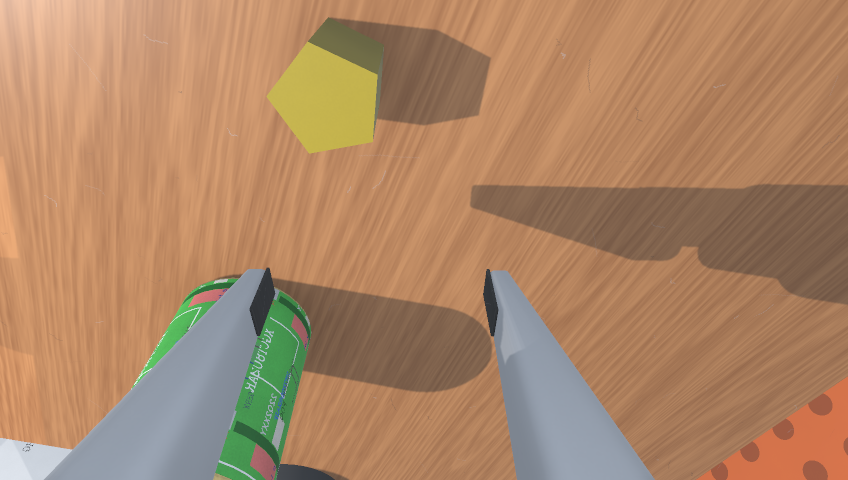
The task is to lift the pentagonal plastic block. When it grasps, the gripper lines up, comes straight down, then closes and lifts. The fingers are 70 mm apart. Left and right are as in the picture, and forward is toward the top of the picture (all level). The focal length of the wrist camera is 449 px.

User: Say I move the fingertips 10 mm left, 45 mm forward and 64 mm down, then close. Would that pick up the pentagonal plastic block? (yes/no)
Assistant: yes
